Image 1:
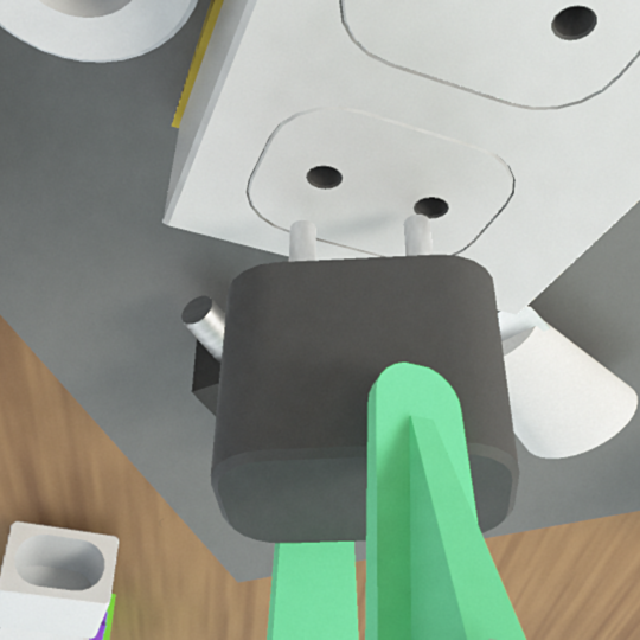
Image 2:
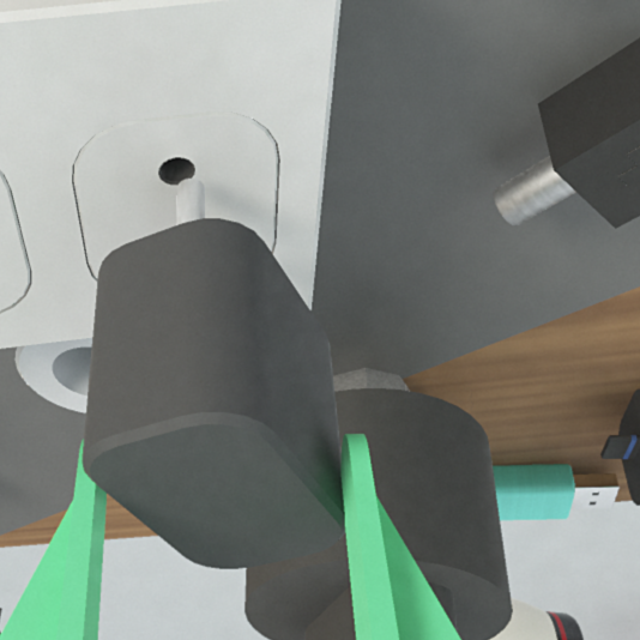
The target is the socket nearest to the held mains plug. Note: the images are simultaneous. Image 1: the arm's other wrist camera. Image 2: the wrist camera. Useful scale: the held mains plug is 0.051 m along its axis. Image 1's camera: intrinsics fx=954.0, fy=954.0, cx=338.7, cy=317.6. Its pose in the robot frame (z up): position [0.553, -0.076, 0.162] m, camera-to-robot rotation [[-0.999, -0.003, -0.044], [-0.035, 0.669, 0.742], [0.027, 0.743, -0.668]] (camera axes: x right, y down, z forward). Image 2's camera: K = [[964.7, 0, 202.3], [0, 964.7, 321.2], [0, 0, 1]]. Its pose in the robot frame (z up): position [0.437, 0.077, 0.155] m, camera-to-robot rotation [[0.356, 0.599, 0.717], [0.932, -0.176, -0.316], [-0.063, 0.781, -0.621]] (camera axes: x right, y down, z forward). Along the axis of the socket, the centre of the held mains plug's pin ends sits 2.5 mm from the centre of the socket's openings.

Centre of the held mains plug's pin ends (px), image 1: (359,224)
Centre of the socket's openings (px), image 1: (378,193)
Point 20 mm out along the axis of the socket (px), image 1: (375,295)
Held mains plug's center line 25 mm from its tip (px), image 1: (362,343)
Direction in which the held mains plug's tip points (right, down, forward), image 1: [0.00, -0.78, 0.62]
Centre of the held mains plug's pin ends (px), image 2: (217,224)
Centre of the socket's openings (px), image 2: (179,214)
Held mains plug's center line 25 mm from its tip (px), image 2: (219,345)
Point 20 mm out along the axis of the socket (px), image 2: (194,306)
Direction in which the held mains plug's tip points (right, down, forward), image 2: [0.00, -0.78, 0.62]
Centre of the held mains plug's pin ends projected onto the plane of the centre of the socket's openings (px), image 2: (215,213)
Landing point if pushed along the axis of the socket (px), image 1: (360,212)

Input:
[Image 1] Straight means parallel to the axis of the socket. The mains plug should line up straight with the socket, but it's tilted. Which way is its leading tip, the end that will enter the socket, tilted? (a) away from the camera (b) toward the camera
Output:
a

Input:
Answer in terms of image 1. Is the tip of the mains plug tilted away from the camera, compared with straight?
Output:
Yes

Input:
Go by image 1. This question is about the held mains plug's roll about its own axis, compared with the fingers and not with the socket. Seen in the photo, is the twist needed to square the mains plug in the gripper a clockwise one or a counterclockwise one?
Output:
It's a clockwise twist.

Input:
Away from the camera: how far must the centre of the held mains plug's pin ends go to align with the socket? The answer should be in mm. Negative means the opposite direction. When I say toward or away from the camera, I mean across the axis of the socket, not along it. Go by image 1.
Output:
-5.3

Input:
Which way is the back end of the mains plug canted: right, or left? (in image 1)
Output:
It's canted right.

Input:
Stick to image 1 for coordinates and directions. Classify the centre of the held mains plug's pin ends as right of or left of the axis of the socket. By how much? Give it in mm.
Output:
2.9 mm left

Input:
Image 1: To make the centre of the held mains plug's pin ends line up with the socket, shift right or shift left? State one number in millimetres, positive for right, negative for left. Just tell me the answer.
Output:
+2.9

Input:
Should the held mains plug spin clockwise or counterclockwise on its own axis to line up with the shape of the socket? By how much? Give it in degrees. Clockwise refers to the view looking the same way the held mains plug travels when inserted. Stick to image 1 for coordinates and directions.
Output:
25.4 degrees clockwise

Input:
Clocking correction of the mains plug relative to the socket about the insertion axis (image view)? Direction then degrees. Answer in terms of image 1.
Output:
CW 25.4 deg
